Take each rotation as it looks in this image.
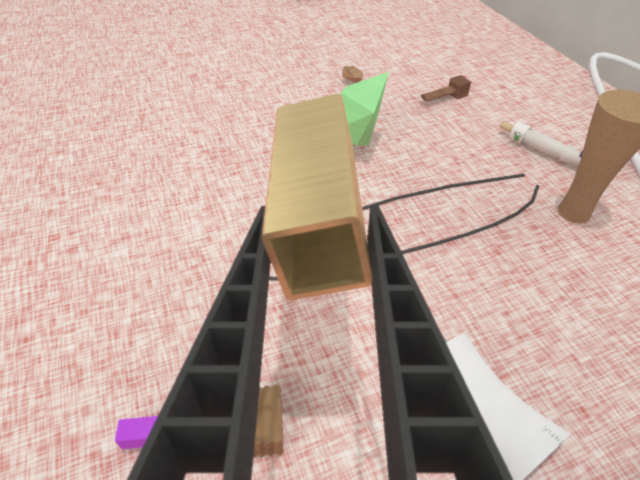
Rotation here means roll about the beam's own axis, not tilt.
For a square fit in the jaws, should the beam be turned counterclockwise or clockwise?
clockwise
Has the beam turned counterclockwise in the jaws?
yes
